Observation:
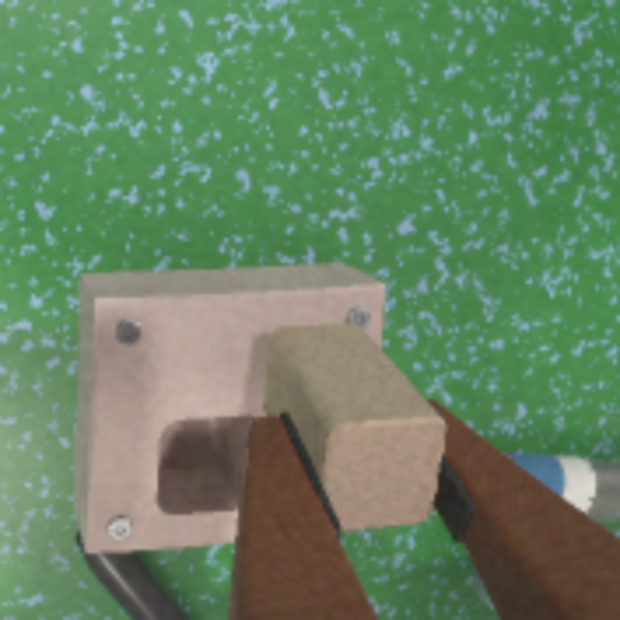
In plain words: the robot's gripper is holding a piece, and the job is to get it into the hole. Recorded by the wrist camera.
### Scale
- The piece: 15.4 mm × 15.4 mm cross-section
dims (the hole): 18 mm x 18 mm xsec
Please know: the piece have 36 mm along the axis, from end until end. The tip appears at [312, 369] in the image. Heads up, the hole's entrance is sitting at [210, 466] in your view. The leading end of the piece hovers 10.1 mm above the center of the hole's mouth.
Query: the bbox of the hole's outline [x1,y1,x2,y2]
[155, 413, 264, 516]

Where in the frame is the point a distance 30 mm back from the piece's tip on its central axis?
[368, 454]

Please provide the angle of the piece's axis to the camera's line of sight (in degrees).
27°

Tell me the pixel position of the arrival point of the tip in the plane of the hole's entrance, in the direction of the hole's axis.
[291, 352]

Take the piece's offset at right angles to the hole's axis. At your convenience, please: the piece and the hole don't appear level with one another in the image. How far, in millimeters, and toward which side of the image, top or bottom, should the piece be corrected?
Toward the bottom, 19.8 mm

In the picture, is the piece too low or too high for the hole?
It's too high in the picture.

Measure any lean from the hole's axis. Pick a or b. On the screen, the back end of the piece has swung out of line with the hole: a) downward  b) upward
a

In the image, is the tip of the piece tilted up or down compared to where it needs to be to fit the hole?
up

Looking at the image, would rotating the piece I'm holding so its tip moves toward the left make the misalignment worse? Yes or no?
No

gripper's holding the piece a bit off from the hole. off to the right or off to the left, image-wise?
to the right

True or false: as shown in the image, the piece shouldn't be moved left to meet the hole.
False

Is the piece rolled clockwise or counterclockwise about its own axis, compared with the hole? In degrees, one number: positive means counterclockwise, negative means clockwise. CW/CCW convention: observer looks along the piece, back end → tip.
0
